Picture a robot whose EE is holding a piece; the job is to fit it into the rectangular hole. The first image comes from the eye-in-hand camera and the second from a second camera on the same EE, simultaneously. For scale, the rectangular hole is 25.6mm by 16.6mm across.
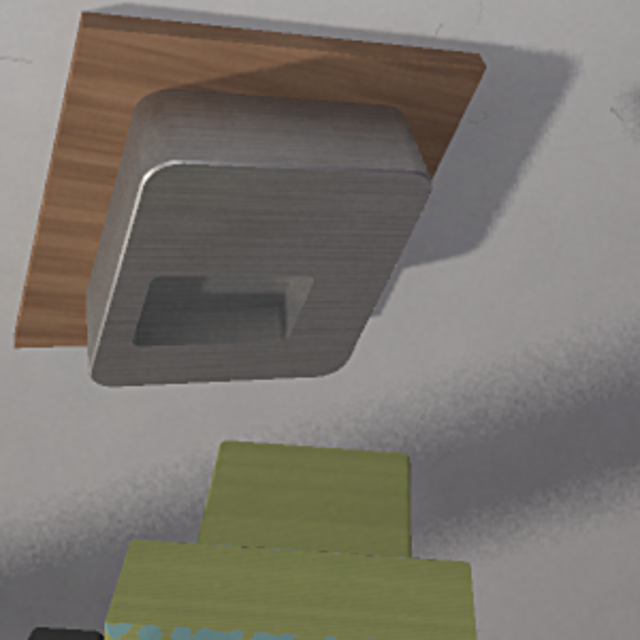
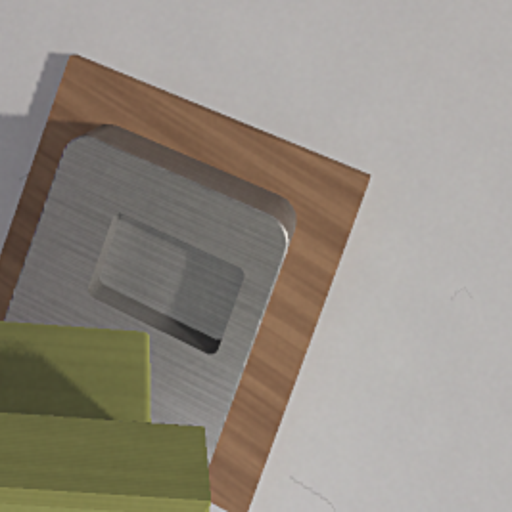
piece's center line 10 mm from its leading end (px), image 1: (304, 559)
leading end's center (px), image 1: (311, 495)
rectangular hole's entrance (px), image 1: (223, 311)
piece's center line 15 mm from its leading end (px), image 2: (50, 458)
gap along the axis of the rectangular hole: 33.0 mm
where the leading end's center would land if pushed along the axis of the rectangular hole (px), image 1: (268, 290)
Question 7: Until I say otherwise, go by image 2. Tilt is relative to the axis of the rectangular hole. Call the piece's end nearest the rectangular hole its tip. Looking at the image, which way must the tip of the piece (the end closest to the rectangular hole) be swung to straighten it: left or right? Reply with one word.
right
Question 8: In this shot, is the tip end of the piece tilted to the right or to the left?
It's tilted to the left.
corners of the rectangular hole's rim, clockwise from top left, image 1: (152, 276), (315, 275), (287, 341), (130, 346)
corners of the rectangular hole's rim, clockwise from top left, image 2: (115, 210), (246, 270), (215, 357), (85, 294)
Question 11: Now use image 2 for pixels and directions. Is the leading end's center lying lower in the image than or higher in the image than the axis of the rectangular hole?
lower
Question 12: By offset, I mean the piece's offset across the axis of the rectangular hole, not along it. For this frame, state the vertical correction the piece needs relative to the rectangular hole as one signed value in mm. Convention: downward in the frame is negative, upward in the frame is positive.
+2.4 mm
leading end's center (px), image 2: (60, 369)
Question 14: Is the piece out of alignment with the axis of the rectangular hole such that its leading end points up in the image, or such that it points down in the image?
up
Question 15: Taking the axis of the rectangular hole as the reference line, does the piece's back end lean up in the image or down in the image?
down
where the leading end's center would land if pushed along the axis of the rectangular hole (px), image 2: (125, 292)
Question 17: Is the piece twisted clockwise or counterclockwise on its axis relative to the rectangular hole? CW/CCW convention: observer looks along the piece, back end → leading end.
counterclockwise
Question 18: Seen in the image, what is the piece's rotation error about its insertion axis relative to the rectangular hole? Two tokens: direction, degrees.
anticlockwise 11.9
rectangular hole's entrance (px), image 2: (164, 282)
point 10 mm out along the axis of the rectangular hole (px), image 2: (149, 302)
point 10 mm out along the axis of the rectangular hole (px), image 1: (233, 366)
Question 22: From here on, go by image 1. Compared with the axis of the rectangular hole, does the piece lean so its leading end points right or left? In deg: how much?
14.4° right
